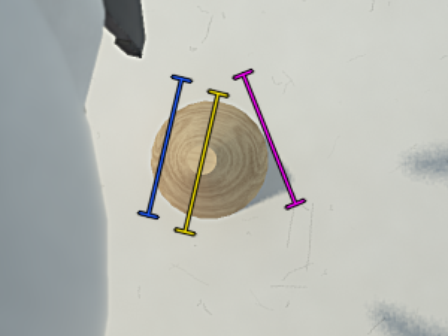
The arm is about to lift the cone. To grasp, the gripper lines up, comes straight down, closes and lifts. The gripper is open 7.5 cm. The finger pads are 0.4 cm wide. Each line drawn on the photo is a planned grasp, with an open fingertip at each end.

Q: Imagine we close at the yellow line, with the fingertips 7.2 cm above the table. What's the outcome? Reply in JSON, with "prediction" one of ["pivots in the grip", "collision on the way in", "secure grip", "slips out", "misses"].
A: {"prediction": "secure grip"}
